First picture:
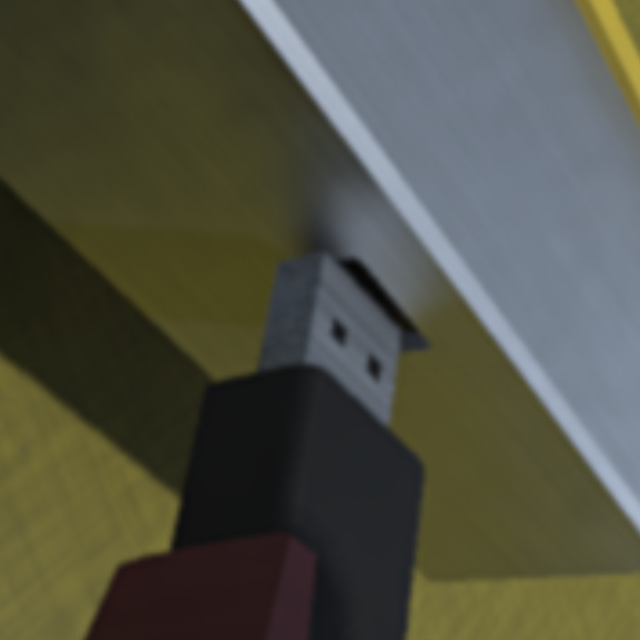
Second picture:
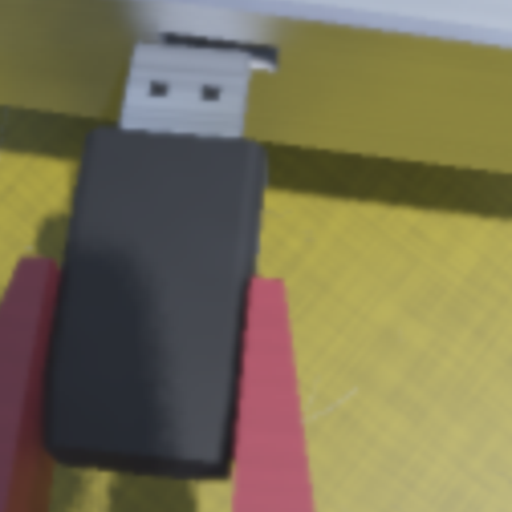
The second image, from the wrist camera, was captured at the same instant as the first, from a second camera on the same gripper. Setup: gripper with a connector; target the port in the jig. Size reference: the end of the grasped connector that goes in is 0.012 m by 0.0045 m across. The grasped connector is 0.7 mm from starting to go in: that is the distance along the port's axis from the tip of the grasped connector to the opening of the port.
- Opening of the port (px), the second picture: (219, 51)
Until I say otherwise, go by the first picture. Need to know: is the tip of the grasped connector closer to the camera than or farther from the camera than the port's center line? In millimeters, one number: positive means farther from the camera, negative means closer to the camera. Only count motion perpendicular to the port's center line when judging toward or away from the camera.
-1
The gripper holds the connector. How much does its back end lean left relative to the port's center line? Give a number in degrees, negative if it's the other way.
-7
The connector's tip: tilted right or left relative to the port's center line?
Left
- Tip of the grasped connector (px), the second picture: (193, 58)
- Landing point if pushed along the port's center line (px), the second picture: (194, 52)
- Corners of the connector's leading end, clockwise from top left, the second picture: (135, 41), (249, 50), (249, 74), (139, 65)
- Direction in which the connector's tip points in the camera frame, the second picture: [0.04, -0.84, 0.54]
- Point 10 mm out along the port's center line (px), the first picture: (340, 410)
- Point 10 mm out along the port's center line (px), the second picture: (202, 136)
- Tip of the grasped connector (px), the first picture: (341, 296)
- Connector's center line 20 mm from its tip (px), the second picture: (167, 228)
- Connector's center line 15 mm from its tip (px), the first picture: (315, 460)
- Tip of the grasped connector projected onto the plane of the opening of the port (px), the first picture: (343, 289)
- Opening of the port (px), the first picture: (370, 308)
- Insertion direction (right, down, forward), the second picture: [0.11, -0.88, 0.46]
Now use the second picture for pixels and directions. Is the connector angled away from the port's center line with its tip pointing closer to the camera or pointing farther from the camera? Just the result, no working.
Farther
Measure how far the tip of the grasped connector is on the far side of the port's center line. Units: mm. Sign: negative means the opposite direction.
1
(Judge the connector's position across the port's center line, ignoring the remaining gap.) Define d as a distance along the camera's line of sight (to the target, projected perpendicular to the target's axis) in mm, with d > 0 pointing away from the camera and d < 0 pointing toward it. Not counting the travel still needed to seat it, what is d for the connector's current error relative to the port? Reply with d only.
1
